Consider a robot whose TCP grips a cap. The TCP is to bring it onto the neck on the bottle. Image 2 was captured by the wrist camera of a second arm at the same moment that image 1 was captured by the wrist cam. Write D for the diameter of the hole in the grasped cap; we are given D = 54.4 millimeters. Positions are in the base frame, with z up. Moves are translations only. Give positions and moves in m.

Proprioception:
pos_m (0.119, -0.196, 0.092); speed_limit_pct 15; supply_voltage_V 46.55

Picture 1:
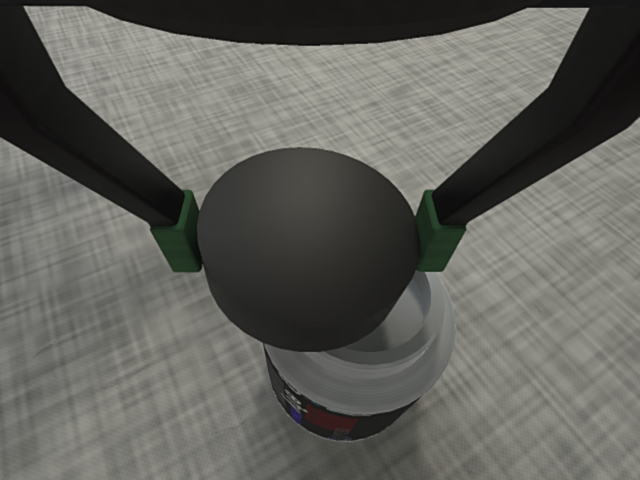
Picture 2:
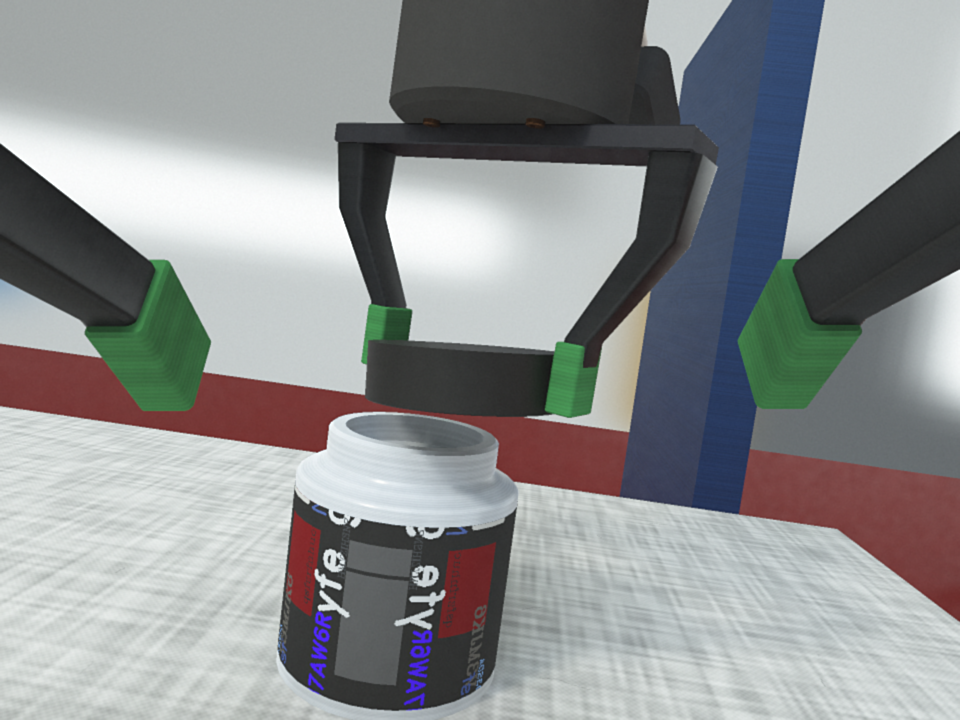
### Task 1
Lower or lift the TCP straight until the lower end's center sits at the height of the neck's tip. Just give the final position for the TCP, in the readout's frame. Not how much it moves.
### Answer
(0.119, -0.196, 0.079)
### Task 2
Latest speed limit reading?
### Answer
15%
